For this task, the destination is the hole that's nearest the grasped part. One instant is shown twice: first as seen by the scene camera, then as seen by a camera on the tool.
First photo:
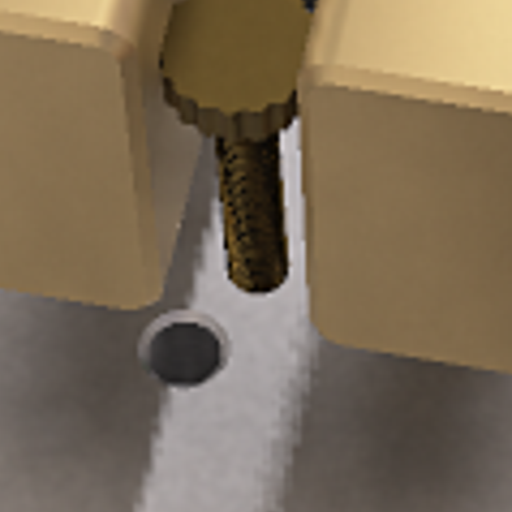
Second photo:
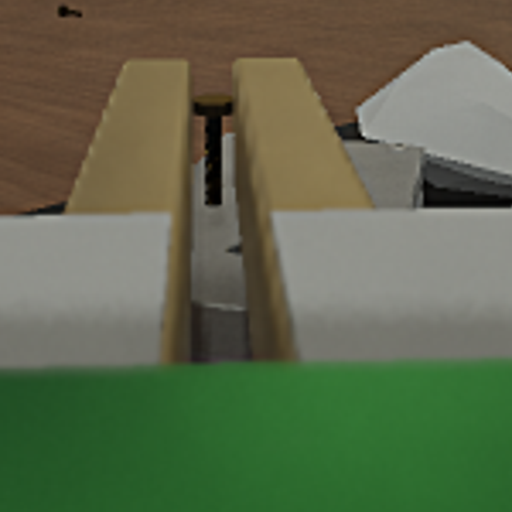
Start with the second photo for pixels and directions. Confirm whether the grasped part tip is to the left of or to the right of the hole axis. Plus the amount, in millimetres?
Left, 3.9 mm
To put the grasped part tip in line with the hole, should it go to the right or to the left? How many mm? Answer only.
Right, 3.9 mm
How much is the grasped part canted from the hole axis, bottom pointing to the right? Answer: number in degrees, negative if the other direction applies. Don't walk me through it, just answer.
-1
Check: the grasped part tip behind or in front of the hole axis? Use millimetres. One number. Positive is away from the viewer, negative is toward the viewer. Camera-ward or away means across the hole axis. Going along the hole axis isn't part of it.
-0.3
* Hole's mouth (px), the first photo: x=184, y=349
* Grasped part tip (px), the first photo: x=258, y=269
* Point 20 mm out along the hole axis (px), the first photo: x=161, y=118
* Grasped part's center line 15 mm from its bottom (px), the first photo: x=242, y=88
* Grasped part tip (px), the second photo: x=213, y=204
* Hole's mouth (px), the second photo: x=237, y=248
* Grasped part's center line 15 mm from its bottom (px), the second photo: x=213, y=118
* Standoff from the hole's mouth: 8.1 mm
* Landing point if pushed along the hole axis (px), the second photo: x=214, y=249
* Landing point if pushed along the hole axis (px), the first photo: x=264, y=357
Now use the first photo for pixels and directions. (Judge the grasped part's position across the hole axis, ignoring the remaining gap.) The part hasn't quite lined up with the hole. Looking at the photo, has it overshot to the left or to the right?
It has overshot to the right.
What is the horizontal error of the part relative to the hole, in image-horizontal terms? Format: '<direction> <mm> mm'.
right 3.8 mm
